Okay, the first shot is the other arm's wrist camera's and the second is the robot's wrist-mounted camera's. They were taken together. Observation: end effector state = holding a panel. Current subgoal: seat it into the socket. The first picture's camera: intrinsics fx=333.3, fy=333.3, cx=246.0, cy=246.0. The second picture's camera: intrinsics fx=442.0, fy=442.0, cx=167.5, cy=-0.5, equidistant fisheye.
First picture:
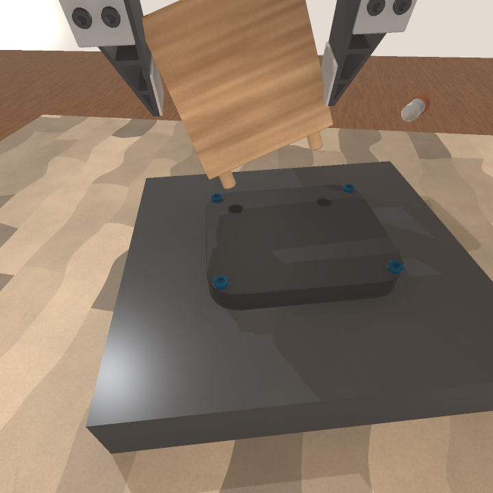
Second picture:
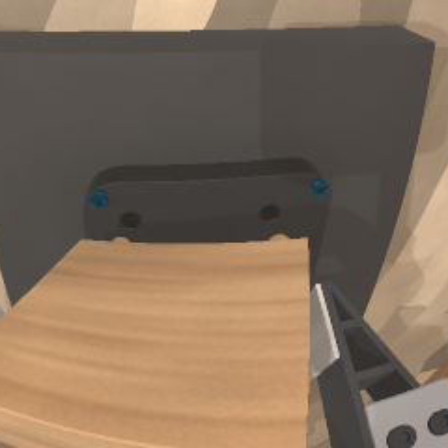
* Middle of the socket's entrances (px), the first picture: (280, 205)
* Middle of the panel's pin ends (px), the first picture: (273, 167)
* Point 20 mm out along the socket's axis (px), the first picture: (282, 166)
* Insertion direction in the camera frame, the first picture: [0.02, 0.74, 0.68]
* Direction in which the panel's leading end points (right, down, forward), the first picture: [0.35, 0.79, 0.51]
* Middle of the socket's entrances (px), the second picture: (201, 219)
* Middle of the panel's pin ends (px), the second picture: (197, 246)
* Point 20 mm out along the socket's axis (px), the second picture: (210, 264)
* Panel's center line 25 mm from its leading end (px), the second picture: (172, 301)
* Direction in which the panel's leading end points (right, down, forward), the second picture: [0.27, 0.02, 0.96]
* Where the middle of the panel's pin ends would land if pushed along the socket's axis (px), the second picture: (191, 207)
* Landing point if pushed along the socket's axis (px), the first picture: (272, 200)
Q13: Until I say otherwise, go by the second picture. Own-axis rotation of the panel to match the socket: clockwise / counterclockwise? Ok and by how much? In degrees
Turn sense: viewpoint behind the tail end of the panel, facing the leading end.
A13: 9° clockwise
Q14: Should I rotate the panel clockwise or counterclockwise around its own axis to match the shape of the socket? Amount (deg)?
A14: 9° clockwise
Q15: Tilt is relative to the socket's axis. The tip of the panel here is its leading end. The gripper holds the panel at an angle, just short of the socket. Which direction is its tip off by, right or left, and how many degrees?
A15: Right, 16 degrees
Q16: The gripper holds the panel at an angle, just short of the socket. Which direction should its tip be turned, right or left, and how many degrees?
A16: Left, 16 degrees
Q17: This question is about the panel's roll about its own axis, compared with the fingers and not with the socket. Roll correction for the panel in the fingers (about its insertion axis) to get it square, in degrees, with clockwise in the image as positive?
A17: 8°
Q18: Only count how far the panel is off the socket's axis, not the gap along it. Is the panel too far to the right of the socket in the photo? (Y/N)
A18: N
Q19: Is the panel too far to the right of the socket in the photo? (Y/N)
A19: N
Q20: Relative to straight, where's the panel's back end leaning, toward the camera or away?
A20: It's leaning toward the camera.
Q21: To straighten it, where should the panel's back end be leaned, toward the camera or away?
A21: It should be leaned away from the camera.
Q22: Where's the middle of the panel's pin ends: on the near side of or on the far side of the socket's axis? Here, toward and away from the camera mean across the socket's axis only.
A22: Near side
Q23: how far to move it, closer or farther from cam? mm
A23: farther, 5 mm
